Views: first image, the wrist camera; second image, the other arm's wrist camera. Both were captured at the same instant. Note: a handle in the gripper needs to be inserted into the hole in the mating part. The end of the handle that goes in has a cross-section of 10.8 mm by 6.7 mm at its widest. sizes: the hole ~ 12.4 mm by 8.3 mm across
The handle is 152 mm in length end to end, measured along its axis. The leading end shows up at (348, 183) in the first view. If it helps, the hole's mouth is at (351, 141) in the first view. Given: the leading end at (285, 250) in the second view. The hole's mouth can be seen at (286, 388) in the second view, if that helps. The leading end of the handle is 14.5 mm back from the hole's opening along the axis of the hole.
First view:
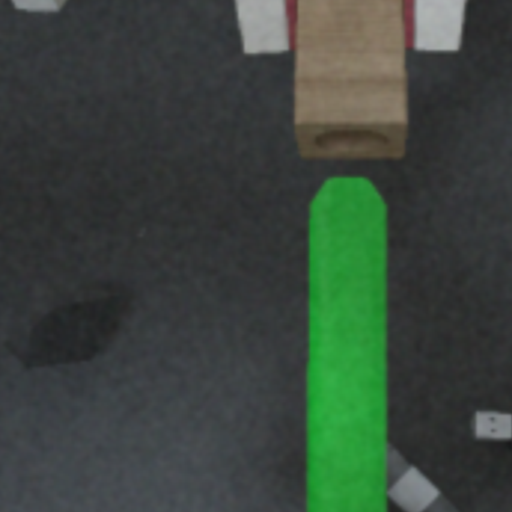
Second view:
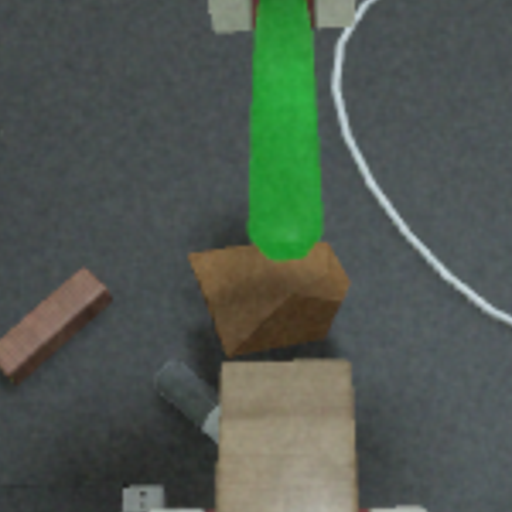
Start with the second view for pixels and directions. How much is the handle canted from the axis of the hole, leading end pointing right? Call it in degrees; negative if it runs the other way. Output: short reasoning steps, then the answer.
Leading end at (285, 250)
50 mm back along its center line: (283, 55)
If it were straight, that would be at (283, 55)
The difference has a component of 0.0 px left
At about 5.57 px/mm, that's 0.0 / 5.57 = 0.0 mm
Its rear end leans asin(0.0 / 50) = 0° that way
Answer: 0

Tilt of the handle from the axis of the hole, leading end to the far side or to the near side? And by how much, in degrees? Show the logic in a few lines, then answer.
Leading end at (285, 250)
50 mm back along its center line: (283, 55)
If it were straight, that would be at (283, 55)
The difference has a component of 0.0 px to the near side
At about 4.4 px/mm, that's 0.0 / 4.4 = 0.0 mm
Its rear end leans asin(0.0 / 50) = 0° that way
Answer: 0 deg

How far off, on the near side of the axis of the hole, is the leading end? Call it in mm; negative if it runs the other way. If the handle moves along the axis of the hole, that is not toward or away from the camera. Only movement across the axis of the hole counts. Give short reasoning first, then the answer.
The second view: leading end at (285, 250), hole at (286, 388)
The first view: leading end at (348, 183), hole at (351, 141)
Let g be the gap along the axis, d the offset away from the second view's camera, and s the offset to the right in the second view
s ≈ 0.1 mm
In the second view it looks 19.7 mm out along the axis: 0.83 g - 0.55 d = 19.7
In the first view it looks 6.6 mm out along the axis: 0.89 g + 0.46 d + 0.01 s = 6.6
Solving: g = 14.6 mm, d = -13.8 mm
Answer: 13.8
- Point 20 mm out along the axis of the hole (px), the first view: (351, 245)
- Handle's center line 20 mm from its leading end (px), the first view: (347, 307)
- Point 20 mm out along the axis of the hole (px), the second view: (285, 284)
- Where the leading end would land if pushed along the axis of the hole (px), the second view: (286, 331)
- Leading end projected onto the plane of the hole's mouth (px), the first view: (348, 102)
